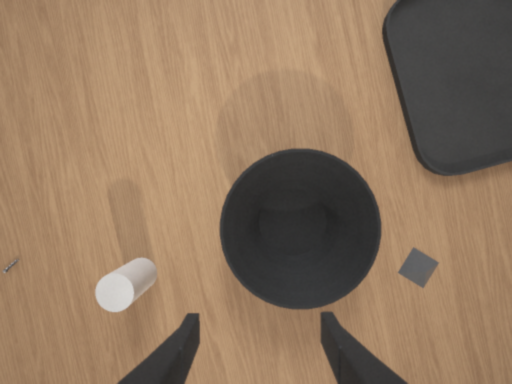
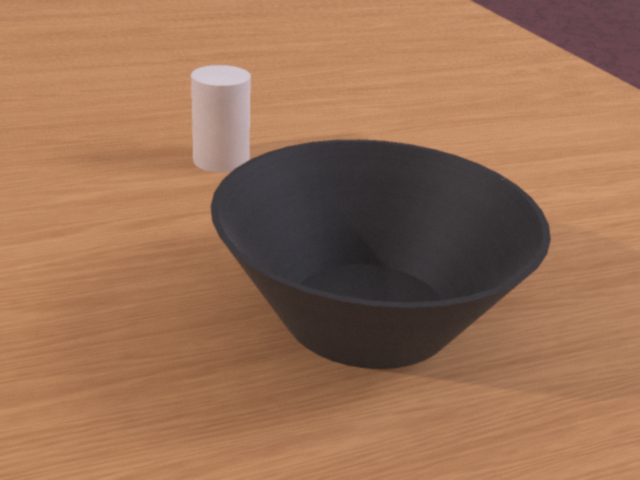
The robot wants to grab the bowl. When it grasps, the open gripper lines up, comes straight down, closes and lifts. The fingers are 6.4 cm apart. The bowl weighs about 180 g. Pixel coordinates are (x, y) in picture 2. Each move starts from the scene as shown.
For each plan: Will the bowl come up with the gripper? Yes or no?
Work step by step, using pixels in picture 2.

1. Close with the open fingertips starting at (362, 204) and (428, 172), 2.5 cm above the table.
Way in: a finger hits the bowl at (357, 141).
Answer: No

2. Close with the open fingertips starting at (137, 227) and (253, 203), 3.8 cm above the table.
Way in: a finger hits the bowl at (259, 156).
Answer: No
